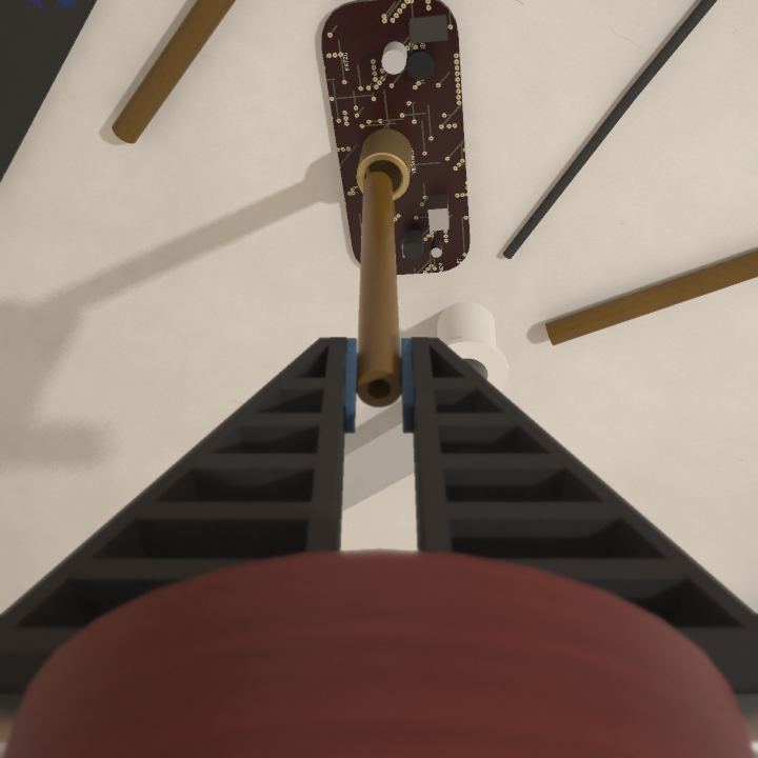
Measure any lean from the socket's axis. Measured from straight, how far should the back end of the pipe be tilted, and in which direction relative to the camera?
7°, away from the camera
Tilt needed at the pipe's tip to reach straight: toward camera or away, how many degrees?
Toward, 7°
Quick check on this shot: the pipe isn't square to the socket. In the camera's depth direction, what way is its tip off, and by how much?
Away from the camera, 7°
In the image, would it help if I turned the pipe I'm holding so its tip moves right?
Yes
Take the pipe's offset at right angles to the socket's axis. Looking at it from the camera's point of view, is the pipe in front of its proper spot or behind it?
behind
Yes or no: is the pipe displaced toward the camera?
No
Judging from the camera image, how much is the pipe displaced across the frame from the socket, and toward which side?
1.0 mm toward the left
